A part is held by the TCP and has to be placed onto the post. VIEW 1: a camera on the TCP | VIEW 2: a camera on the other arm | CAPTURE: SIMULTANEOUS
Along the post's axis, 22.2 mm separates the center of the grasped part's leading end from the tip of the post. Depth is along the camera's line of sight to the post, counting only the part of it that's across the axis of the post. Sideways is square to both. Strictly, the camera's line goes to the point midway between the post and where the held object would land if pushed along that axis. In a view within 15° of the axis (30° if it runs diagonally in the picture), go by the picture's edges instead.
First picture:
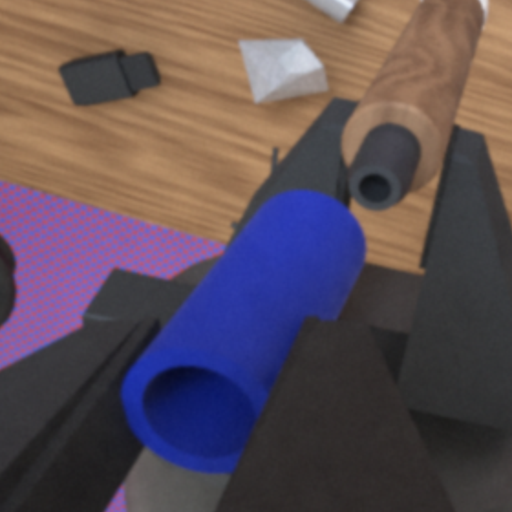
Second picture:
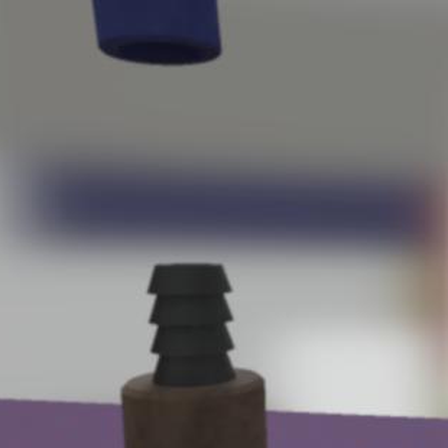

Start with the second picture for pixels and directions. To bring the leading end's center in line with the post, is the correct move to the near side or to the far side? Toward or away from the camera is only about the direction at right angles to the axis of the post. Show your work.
The second picture: leading end at (162, 53), post at (189, 264)
The first picture: leading end at (309, 240), post at (375, 188)
Let g be the gap along the axis, d the offset away from the second picture's camera, and s the offset to the right in the second picture
s ≈ -1.6 mm
In the second picture it looks 22.4 mm out along the axis: 1.0 g + 0.04 d = 22.4
In the first picture it looks 7.7 mm out along the axis: 0.48 g - 0.74 d - 0.47 s = 7.7
Solving: g = 22.2 mm, d = 5.0 mm
Answer: Near side
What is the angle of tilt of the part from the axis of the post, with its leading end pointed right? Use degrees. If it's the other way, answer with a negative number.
3
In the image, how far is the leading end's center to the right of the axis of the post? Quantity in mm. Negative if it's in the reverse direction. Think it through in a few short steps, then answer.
Leading end at (162, 53), post at (189, 264)
Gap along the axis ≈ 22.2 mm
Pushed straight on, it lands at (173, 262)
Its miss has a component of 15.4 px left
Scale that way ≈ 9.86 px/mm
Offset = 15.4 / 9.86 = 1.6 mm
Answer: -1.6
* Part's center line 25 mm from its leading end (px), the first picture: (208, 399)
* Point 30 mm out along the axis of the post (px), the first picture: (315, 322)
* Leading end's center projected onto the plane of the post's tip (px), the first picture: (355, 155)
